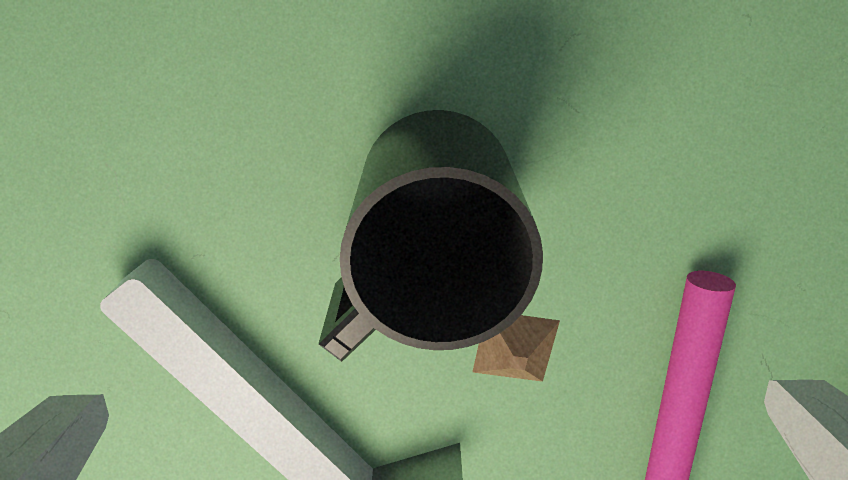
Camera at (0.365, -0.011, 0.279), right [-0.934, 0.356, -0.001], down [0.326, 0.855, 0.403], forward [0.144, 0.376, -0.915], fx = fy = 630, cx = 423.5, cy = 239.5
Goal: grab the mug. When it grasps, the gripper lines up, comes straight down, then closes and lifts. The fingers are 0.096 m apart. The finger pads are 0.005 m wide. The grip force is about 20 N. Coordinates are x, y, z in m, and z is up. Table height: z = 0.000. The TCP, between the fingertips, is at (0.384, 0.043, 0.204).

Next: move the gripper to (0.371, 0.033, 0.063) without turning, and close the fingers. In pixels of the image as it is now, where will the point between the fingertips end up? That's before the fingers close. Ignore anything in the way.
(456, 102)

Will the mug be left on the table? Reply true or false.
true
